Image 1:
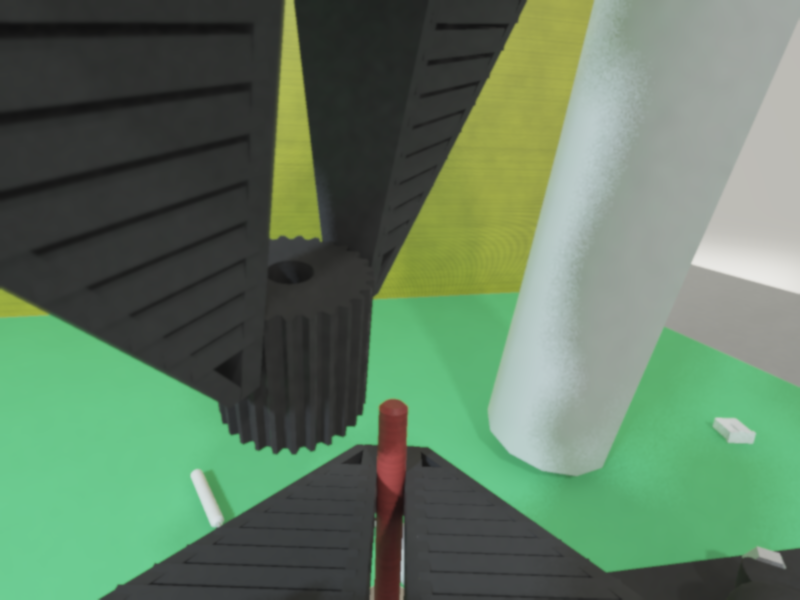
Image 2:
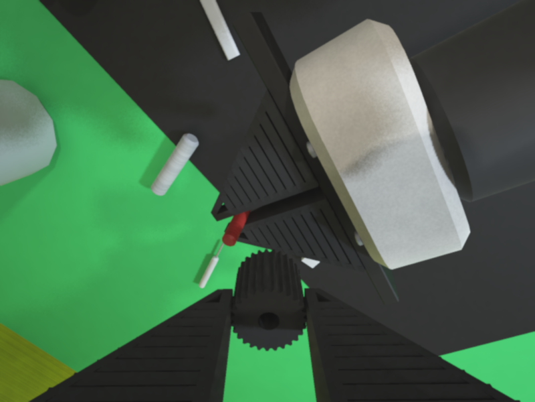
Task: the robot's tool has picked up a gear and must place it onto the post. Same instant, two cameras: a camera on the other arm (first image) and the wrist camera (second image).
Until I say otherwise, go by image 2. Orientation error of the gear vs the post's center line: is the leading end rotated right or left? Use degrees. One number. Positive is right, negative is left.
-8
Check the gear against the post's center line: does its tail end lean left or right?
right
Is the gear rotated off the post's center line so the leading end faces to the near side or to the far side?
far side
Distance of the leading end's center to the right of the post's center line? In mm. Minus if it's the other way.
17.2
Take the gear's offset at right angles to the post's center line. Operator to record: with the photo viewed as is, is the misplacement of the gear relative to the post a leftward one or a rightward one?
Rightward
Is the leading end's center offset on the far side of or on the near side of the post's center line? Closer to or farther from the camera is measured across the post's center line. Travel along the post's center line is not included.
far side
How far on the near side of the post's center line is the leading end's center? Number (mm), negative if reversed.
-3.2
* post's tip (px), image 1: (393, 403)
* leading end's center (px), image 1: (294, 397)
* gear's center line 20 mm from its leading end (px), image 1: (290, 283)
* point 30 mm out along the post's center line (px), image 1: (399, 228)
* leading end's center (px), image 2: (268, 276)
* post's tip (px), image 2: (228, 242)
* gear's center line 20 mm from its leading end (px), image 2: (268, 317)
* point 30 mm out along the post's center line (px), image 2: (195, 309)
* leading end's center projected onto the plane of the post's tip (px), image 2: (271, 265)
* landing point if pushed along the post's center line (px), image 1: (295, 429)
